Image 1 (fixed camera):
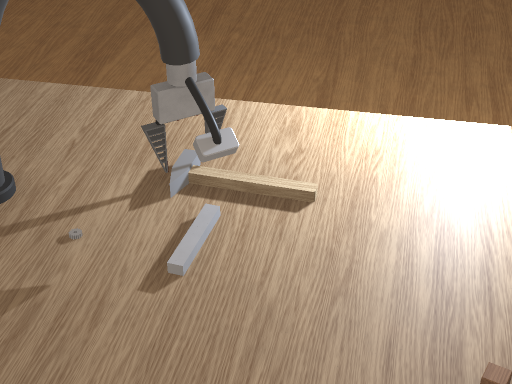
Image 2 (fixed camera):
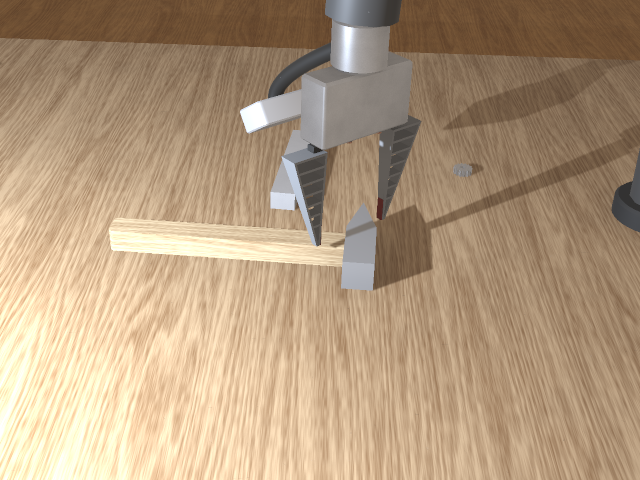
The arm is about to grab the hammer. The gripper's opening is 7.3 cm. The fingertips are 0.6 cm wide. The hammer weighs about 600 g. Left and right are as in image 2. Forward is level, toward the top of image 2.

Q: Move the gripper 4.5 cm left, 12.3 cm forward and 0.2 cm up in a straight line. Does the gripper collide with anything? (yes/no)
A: no
